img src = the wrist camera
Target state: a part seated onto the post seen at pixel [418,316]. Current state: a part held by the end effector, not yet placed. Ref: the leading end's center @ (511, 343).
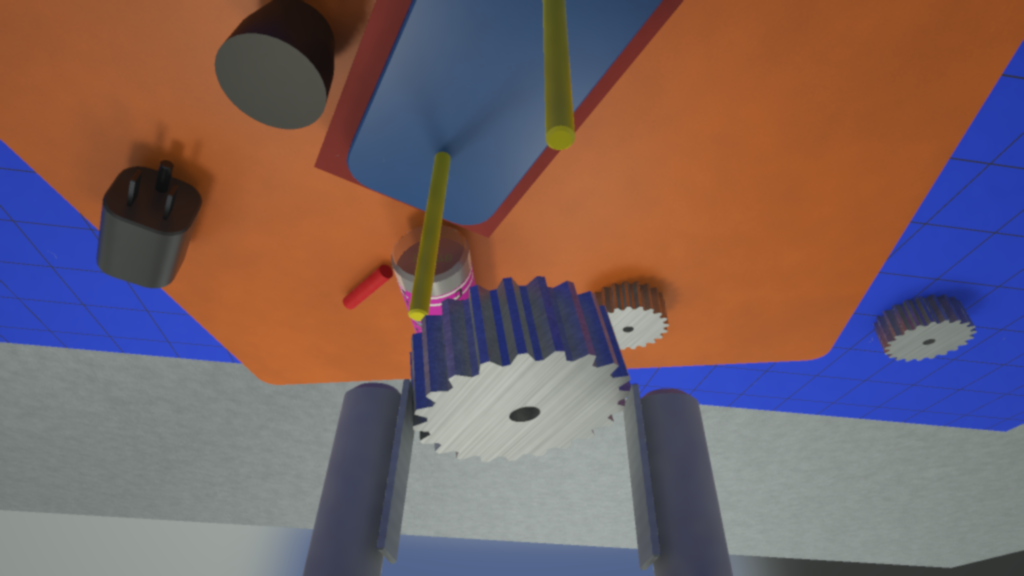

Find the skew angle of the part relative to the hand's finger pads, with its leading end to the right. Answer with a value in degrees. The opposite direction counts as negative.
-10

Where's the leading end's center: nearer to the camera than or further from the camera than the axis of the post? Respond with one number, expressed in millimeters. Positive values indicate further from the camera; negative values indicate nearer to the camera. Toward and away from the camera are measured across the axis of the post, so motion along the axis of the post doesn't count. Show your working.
Leading end at (511, 343), post at (418, 316)
Gap along the axis ≈ 21.1 mm
Pushed straight on, it lands at (513, 264)
Its miss has a component of 60.8 px nearer to the camera
Scale that way ≈ 2.4 px/mm
Offset = 60.8 / 2.4 = 25.3 mm
=> -25.3

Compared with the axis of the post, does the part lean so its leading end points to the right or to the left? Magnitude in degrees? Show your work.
Leading end at (511, 343)
10 mm back along its center line: (519, 385)
If it were straight, that would be at (509, 387)
The difference has a component of 8.8 px to the right
At about 5.08 px/mm, that's 8.8 / 5.08 = 1.7 mm
Its tail end leans asin(1.7 / 10) = 10° that way, so its leading end points to the left
=> 10° left

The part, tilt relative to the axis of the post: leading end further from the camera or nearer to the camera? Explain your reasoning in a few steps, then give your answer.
Leading end at (511, 343)
10 mm back along its center line: (519, 385)
If it were straight, that would be at (509, 387)
The difference has a component of 1.8 px nearer to the camera
At about 2.42 px/mm, that's 1.8 / 2.42 = 0.7 mm
Its tail end leans asin(0.7 / 10) = 4° that way, so its leading end points further from the camera
=> Further
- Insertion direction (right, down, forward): [0.02, -0.80, 0.61]
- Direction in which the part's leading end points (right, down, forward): [-0.16, -0.75, 0.64]
